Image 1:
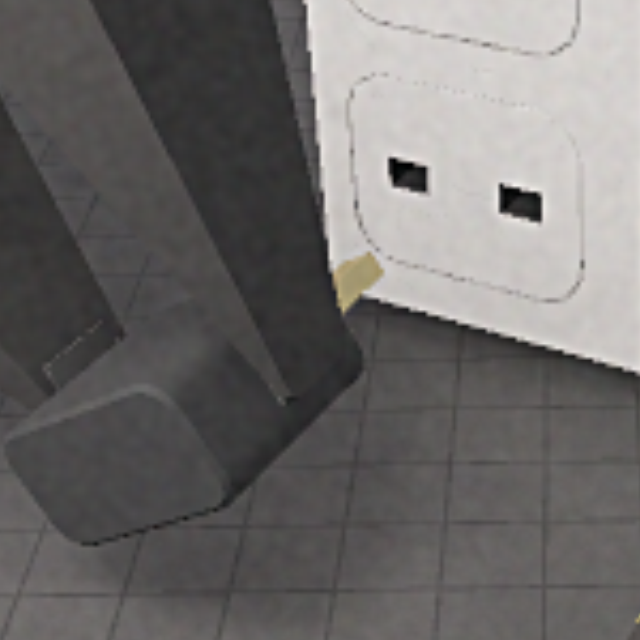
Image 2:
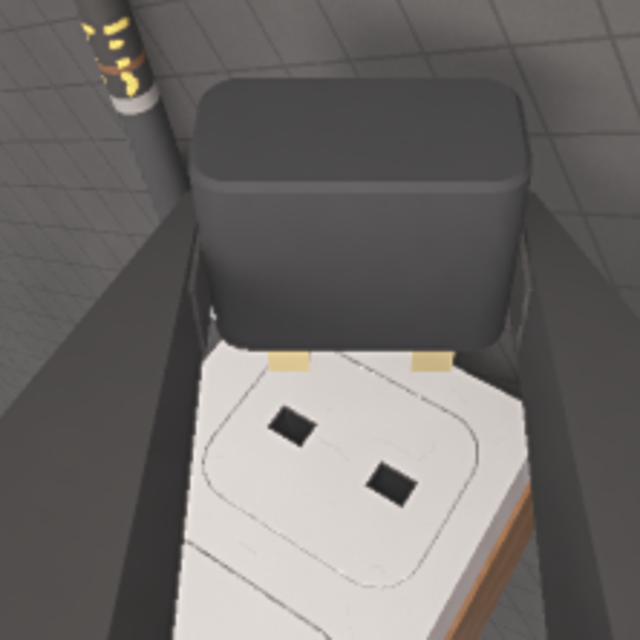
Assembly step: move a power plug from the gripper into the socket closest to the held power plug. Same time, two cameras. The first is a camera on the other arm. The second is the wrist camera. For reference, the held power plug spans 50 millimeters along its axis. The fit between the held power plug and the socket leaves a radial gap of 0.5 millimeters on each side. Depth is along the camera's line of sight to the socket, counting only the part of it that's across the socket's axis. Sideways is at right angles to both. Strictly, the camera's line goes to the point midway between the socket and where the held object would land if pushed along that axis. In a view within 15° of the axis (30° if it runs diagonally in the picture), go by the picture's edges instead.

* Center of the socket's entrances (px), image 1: [463, 189]
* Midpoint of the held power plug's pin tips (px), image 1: [320, 283]
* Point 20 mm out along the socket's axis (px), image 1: [399, 241]
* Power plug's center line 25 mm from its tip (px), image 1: [222, 371]
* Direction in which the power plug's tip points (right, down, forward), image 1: [0.45, -0.50, 0.74]
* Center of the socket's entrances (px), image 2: [340, 454]
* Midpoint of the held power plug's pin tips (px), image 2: [360, 362]
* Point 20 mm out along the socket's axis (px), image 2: [335, 400]
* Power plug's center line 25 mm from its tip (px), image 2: [360, 260]
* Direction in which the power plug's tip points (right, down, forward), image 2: [0.00, 0.71, 0.71]
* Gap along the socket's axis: 3.51 cm
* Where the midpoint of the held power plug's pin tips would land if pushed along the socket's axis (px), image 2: [366, 462]
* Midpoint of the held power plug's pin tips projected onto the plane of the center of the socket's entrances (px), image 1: [439, 189]
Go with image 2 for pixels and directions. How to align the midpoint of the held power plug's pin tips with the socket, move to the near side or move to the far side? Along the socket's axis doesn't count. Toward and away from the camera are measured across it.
Far side
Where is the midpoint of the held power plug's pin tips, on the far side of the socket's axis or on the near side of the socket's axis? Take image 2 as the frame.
Near side
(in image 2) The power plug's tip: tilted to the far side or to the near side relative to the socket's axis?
Near side
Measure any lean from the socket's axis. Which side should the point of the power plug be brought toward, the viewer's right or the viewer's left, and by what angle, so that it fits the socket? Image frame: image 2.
The viewer's right, 2°
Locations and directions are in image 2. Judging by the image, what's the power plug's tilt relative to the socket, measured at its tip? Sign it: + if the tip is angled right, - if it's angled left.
-2°
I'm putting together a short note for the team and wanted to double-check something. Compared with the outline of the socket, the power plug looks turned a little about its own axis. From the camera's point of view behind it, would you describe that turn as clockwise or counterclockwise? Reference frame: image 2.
Counterclockwise
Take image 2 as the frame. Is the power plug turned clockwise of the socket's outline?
No.
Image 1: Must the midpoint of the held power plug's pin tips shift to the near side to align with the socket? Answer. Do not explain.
Yes
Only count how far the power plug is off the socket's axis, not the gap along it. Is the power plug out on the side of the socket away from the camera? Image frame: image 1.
Yes
